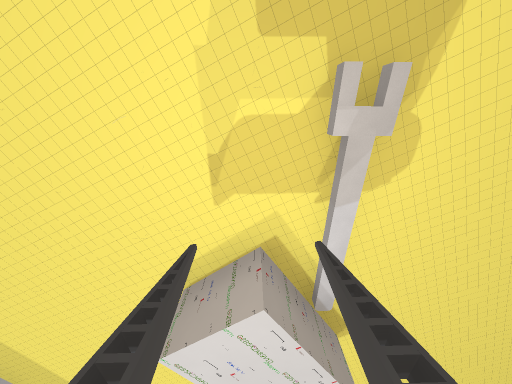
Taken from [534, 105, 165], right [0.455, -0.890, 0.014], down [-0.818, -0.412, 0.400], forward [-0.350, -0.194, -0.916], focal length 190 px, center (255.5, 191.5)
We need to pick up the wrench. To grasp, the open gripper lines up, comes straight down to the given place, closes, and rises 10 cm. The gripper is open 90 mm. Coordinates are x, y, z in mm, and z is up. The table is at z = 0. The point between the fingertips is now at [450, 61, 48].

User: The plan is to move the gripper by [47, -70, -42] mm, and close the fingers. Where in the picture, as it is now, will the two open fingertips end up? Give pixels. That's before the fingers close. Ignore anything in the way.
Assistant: [296, 207] and [390, 205]

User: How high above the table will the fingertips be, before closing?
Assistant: 7 mm

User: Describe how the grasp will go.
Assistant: It's held firmly, and lifts cleanly.
